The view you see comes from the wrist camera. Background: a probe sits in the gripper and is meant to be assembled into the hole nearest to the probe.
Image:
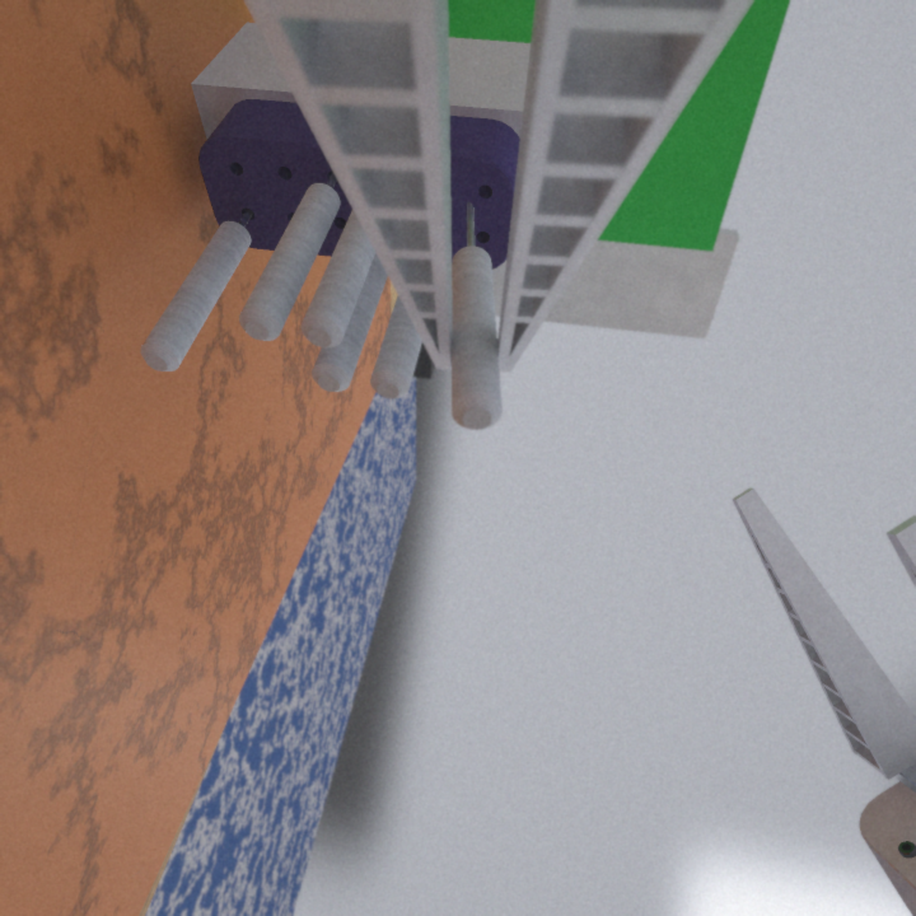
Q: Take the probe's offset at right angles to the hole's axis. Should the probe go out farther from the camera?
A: No

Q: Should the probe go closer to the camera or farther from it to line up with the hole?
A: Closer

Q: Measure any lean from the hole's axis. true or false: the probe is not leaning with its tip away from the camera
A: false

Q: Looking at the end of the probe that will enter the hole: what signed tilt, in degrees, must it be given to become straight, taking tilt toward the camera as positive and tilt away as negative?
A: 7.3°

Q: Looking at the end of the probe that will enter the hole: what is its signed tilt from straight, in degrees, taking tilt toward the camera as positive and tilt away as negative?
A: -7.3°

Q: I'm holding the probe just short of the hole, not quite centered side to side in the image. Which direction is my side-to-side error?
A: Leftward.

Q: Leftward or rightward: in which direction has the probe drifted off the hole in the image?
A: Leftward

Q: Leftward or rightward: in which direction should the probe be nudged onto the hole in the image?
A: Rightward

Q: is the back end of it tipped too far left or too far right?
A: right

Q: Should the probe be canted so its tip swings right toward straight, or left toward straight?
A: Right
